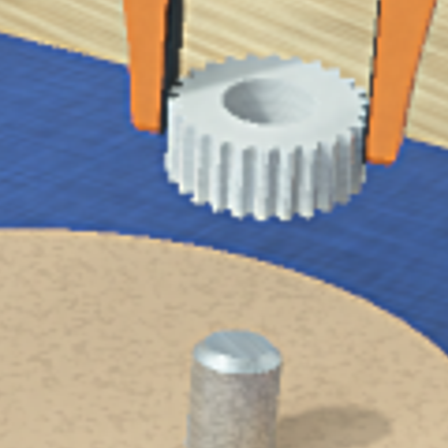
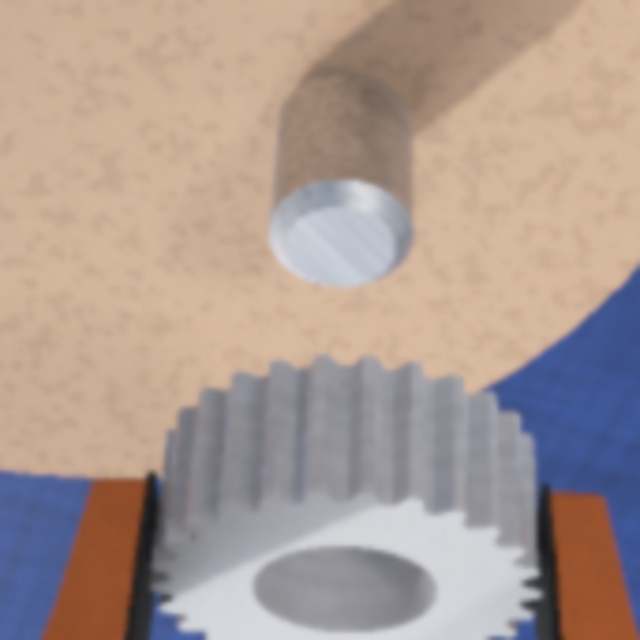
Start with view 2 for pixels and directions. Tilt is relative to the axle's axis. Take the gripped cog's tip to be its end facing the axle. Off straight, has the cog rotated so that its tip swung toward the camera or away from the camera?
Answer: Toward the camera
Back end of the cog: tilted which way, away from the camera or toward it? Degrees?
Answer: Away from the camera, 10°
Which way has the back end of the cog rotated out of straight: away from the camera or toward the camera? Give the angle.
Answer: Away from the camera, 10°
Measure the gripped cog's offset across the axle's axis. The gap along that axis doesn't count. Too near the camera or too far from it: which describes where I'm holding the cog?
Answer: Too near the camera.
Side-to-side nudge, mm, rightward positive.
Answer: -1 mm
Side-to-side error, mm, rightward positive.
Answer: 1 mm
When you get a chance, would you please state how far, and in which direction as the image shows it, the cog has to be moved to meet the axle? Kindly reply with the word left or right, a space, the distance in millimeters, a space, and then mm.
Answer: left 1 mm
